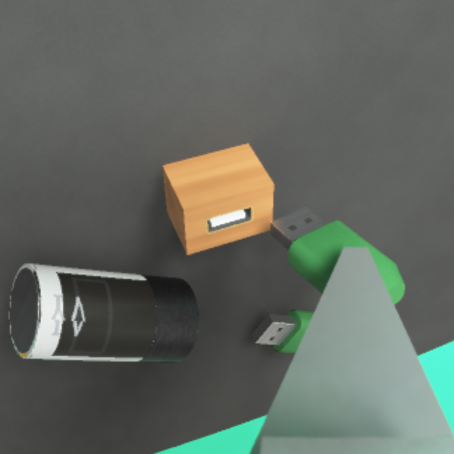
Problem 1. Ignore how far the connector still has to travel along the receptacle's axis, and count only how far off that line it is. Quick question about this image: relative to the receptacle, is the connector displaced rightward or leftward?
It's displaced rightward.
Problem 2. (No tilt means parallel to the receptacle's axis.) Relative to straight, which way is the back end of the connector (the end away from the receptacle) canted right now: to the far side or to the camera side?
Camera side
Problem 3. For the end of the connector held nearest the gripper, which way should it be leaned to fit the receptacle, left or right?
left
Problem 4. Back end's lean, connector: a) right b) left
a
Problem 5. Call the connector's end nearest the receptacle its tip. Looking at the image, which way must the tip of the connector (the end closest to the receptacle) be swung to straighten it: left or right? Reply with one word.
right
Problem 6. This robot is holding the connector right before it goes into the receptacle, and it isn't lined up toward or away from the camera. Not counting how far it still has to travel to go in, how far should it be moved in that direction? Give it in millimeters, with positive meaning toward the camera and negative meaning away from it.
+9 mm
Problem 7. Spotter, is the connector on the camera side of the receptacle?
No
